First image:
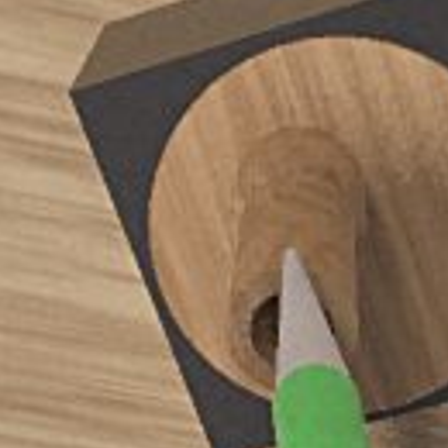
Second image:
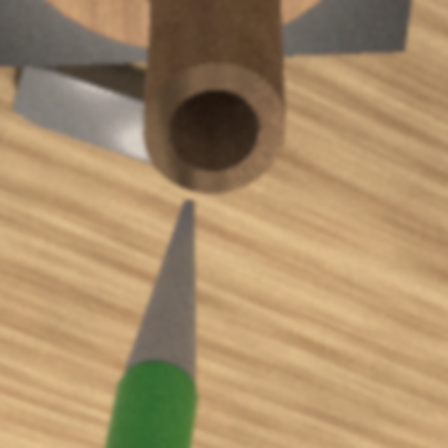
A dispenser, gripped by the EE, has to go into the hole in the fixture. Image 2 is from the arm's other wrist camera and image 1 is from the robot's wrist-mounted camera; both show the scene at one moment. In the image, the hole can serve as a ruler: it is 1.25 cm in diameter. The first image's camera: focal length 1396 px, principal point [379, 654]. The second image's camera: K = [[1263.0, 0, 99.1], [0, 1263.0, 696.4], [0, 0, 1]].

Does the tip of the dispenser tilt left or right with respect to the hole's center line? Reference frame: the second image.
right
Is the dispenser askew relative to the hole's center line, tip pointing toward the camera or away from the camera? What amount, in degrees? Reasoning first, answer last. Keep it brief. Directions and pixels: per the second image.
If it were straight, the dispenser would be seen about 36° from end-on
It's seen about 32° from end-on
Its rear end leans 36 - 32 = 4° toward the camera, so its tip points away from the camera
Final answer: 4° away
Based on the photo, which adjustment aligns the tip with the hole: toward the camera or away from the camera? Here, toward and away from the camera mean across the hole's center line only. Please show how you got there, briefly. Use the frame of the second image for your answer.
The second image: tip at [188, 204], hole at [214, 131]
The first image: tip at [290, 254], hole at [291, 331]
Let g be the gap along the axis, d the offset away from the second image's camera, and s the offset to the right in the second image
s ≈ -3.3 mm
In the second image it looks 9.6 mm out along the axis: 0.55 g + 0.83 d + 0.01 s = 9.6
In the first image it looks -10.7 mm out along the axis: 0.41 g - 0.86 d + 0.31 s = -10.7
Solving: g = 0.3 mm, d = 11.4 mm
Final answer: toward
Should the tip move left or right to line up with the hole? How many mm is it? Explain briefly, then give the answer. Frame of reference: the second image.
Tip at [188, 204], hole at [214, 131]
Gap along the axis ≈ 0.3 mm
Pushed straight in, it lands at [189, 203]
Its miss has a component of 23.7 px left
Scale that way ≈ 7.09 px/mm
Offset = 23.7 / 7.09 = 3.3 mm
Final answer: 3.3 mm right
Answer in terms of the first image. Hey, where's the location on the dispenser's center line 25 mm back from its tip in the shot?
[304, 336]
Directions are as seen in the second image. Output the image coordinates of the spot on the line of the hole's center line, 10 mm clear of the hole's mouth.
[213, 177]
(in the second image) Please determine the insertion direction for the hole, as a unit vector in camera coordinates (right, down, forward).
[0.05, -0.84, 0.53]
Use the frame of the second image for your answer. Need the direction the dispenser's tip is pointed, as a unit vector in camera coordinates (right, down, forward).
[0.14, -0.80, 0.59]
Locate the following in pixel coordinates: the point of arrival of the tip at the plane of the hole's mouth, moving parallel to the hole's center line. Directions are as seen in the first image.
[291, 254]
